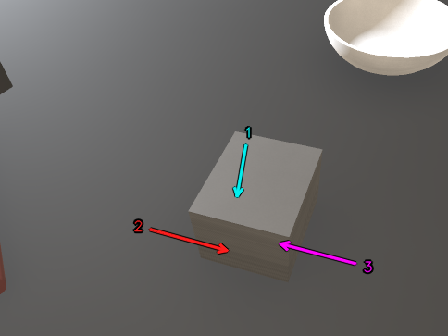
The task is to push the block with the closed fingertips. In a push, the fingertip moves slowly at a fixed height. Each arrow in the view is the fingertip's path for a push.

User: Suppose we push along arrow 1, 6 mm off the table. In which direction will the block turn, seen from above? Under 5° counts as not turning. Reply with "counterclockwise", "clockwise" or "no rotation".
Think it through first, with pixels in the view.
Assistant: The push goes from [245, 145] to [237, 195].
In the view, it goes mostly down.
The center of mass is at [260, 204]. Projected to the push's height, it's at [261, 220].
The push's line passes left of the center of mass.
Pushing down, left of the center of mass, turns it counterclockwise.
Answer: counterclockwise
